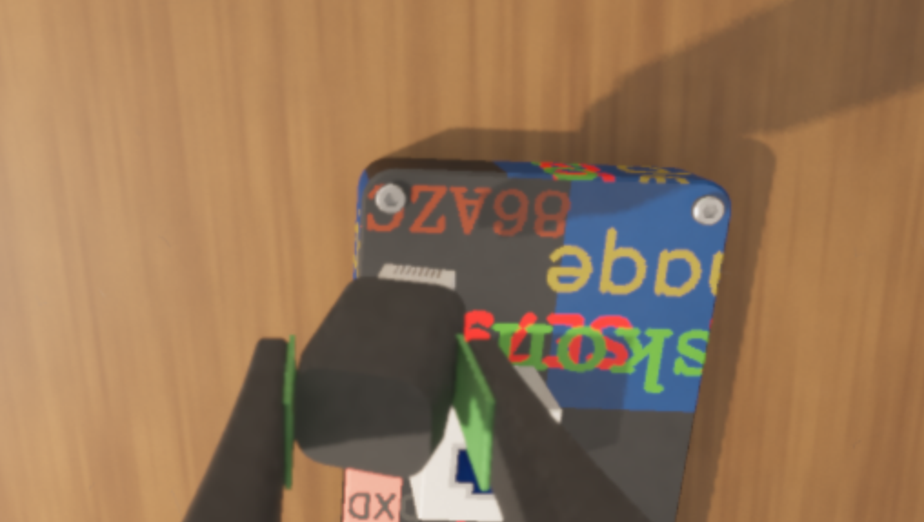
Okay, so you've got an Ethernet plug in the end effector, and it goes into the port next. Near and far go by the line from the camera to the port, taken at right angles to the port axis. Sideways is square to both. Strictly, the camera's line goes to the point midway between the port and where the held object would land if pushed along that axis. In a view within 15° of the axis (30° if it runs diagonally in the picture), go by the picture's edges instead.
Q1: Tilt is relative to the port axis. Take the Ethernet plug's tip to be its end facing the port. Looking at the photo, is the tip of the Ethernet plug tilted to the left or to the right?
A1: To the right.

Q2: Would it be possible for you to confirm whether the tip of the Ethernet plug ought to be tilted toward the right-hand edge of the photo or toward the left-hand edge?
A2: It ought to be tilted toward the left-hand edge.

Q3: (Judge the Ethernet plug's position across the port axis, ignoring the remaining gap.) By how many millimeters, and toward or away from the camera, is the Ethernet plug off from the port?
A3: 38.4 mm toward the camera.

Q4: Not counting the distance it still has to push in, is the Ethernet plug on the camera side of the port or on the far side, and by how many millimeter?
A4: On the camera side, 38.4 mm.
